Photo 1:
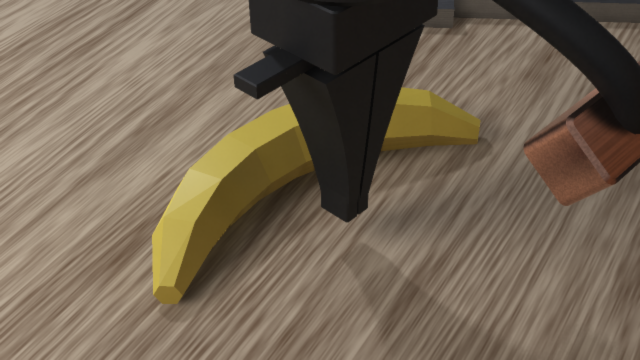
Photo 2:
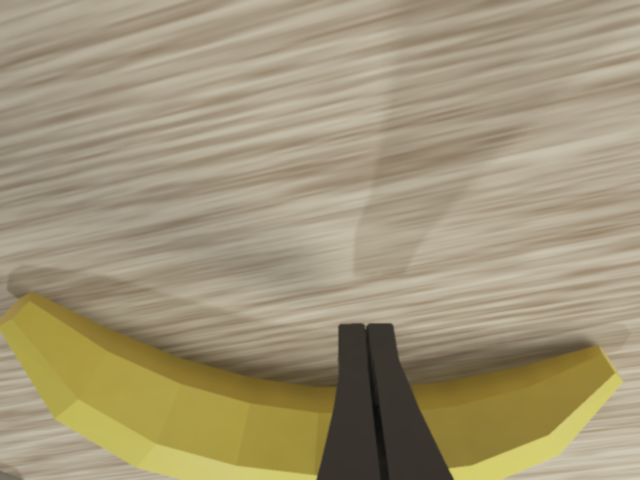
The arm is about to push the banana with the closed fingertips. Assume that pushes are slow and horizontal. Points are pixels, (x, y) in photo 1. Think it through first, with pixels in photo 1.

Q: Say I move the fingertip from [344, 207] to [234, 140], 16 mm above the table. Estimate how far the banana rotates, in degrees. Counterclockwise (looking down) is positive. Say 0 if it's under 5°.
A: Center of mass: [296, 156]
Looking along the push, its line passes 14 mm left of the center of mass.
Pushing on the left turns it clockwise.
Answer: -23
